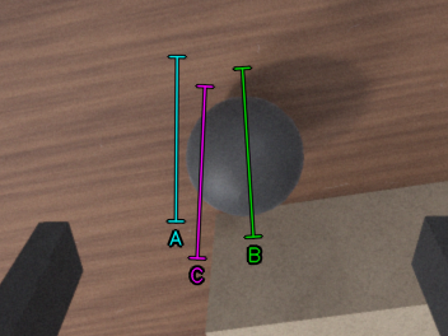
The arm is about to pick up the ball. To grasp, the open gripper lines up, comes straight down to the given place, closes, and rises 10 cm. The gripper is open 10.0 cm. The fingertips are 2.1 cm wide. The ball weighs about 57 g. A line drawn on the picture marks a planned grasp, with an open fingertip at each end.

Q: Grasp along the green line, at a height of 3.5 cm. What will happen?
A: It's held firmly, and lifts cleanly.
